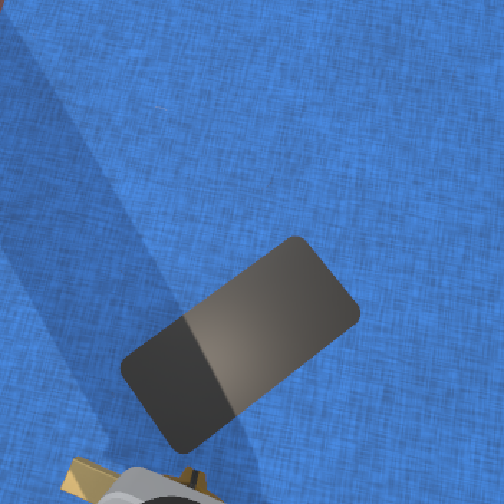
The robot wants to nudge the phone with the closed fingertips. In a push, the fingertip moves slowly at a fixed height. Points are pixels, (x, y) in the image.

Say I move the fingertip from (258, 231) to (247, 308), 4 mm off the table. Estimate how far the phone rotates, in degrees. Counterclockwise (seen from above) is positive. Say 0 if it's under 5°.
-14
